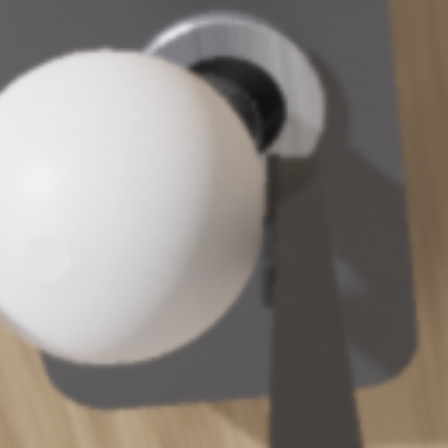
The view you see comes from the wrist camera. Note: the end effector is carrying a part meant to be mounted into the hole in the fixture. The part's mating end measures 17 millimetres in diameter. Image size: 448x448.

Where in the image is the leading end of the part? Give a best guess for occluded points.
(209, 127)
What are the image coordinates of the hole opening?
(226, 110)
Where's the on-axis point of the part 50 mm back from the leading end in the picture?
(73, 236)
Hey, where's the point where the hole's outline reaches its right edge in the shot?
(286, 118)
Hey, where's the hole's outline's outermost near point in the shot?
(233, 56)
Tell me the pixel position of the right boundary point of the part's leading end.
(258, 137)
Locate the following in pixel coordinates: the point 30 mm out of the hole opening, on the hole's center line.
(213, 219)
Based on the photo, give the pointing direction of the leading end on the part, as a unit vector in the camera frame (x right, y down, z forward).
[0.23, -0.21, 0.95]
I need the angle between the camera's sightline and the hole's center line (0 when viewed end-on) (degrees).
28.3°
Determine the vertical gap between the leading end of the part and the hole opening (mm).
4 mm
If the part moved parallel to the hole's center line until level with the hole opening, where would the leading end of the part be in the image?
(211, 113)
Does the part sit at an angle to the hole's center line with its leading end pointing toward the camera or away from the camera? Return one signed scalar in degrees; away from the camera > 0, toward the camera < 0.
12.4
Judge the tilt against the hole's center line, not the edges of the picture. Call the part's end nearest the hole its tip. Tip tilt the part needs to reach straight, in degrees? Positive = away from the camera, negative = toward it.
-12.4°
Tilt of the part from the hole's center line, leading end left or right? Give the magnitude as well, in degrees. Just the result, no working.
Right, 15.3°
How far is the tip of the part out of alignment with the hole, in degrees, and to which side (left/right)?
15.3 degrees, right
